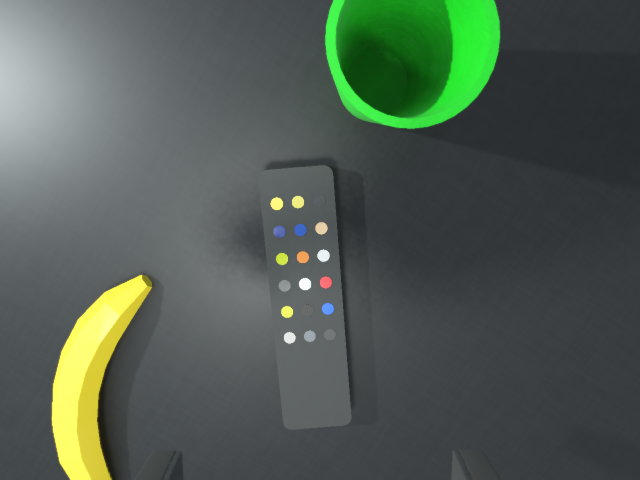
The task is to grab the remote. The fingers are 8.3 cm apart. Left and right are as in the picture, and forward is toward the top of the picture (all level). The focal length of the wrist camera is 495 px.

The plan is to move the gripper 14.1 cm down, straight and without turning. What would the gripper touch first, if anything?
Nothing

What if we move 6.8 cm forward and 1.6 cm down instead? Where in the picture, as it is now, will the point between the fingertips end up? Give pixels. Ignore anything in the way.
(317, 245)

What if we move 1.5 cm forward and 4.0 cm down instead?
(317, 369)
